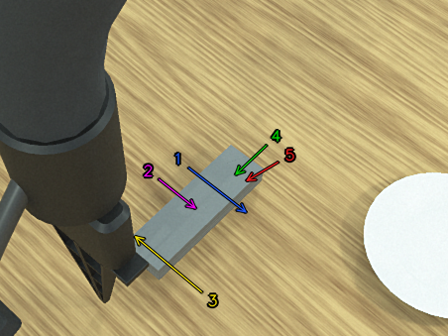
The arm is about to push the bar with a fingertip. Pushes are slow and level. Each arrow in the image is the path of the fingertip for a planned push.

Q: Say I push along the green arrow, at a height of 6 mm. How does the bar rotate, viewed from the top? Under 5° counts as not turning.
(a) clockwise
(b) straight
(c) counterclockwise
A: b
